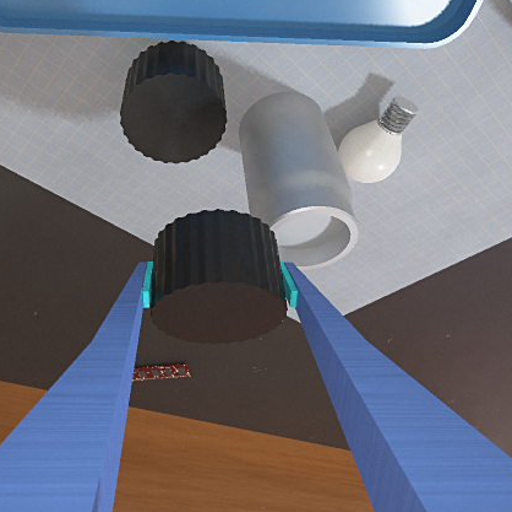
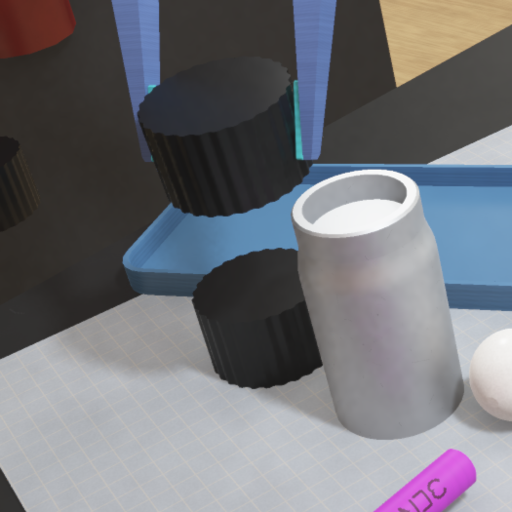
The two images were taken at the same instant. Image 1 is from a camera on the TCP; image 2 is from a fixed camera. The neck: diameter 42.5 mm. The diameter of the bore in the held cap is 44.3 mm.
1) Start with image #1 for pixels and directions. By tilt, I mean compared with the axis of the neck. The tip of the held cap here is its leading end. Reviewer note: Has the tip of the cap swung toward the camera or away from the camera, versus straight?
The tip has swung 4° toward the camera.
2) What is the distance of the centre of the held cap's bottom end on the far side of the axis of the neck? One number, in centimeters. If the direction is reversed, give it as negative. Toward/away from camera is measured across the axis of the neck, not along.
-1.4
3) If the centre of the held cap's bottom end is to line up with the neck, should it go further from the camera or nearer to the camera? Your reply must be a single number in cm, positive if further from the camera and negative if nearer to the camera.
+1.4
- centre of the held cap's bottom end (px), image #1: (215, 248)
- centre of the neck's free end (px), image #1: (309, 242)
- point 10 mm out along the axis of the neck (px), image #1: (313, 260)
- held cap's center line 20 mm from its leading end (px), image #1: (217, 291)
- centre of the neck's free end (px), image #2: (354, 200)
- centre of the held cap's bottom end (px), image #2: (240, 173)
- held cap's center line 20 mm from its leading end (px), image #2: (223, 122)
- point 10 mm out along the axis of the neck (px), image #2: (348, 173)
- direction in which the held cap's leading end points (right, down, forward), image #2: [0.17, 0.79, 0.59]
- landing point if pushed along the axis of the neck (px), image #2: (245, 193)
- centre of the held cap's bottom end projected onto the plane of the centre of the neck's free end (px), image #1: (214, 234)
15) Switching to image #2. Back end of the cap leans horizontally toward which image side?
Left
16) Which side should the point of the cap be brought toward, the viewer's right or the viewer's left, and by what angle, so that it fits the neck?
The viewer's left, 2°
